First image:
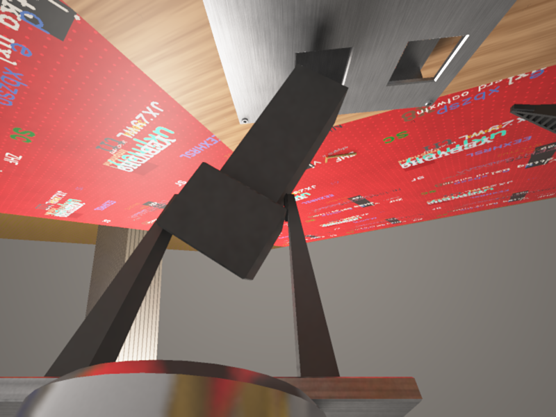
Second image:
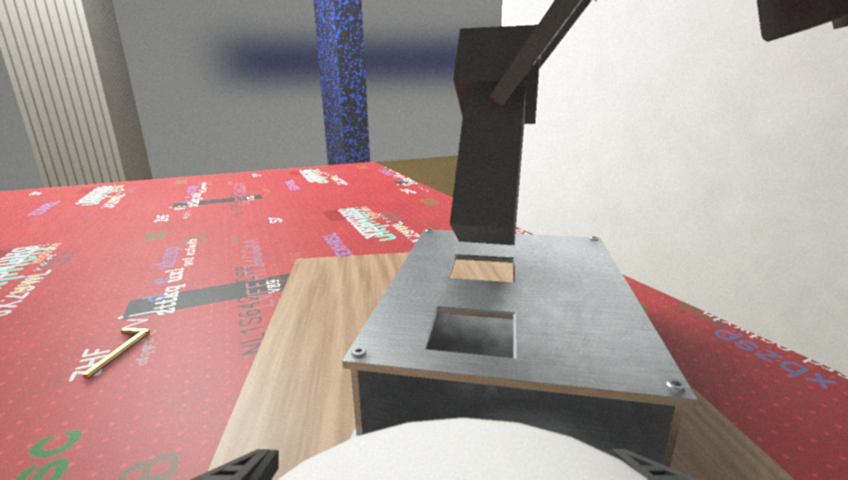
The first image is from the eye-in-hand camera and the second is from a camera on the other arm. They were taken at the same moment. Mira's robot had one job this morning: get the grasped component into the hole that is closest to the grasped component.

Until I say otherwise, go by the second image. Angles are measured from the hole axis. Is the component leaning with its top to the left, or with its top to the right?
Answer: Top to the right

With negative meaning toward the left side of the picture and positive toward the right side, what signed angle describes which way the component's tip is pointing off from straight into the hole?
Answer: -4°

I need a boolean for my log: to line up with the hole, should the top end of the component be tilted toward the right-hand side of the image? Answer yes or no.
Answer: no

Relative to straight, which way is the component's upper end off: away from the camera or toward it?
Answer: Its upper end is off away from the camera.

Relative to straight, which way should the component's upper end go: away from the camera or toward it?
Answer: Its upper end should go toward the camera.

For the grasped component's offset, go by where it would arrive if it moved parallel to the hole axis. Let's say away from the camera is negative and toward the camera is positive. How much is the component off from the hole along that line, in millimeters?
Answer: -4.6 mm

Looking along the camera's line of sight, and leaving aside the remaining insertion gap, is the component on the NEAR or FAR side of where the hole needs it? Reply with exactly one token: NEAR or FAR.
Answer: FAR

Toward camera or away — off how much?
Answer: 4.6 mm away from the camera.
